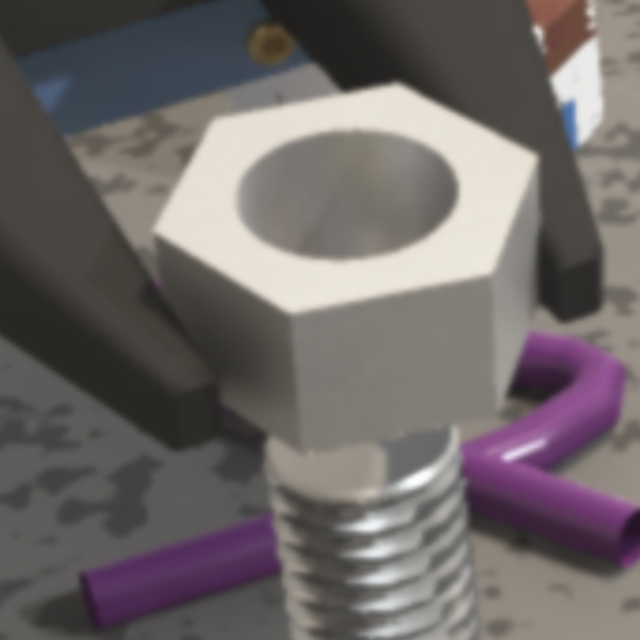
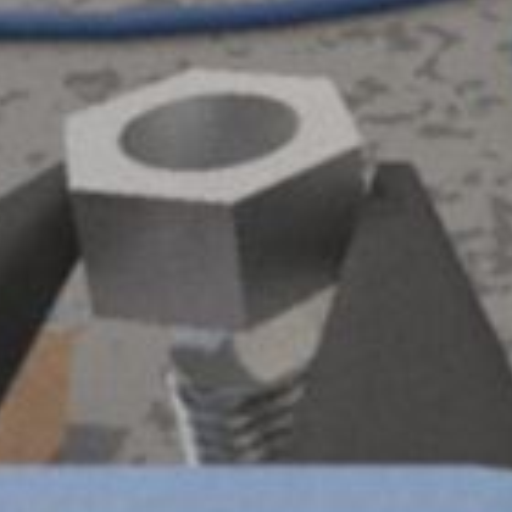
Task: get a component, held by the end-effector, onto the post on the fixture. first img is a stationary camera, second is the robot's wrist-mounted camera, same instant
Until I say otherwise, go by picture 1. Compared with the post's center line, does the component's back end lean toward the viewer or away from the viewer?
toward
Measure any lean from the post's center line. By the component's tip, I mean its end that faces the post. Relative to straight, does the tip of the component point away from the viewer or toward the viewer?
away
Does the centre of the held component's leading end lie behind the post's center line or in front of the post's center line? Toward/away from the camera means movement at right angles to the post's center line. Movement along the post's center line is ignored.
in front
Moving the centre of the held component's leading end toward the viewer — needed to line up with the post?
no
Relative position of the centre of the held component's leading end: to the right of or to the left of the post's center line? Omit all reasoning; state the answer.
right
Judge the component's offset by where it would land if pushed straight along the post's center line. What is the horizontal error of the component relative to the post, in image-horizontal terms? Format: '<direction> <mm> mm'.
right 0.7 mm
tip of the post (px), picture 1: (360, 439)
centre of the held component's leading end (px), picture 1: (356, 335)
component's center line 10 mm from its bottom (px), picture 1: (349, 231)
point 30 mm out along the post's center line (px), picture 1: (317, 101)
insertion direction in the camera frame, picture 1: [0.14, 0.89, 0.44]
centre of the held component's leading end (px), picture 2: (226, 254)
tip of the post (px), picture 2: (242, 337)
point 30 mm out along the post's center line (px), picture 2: (194, 89)
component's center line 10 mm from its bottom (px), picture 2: (215, 163)
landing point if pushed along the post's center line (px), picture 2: (241, 330)
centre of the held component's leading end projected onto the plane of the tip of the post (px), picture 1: (370, 444)
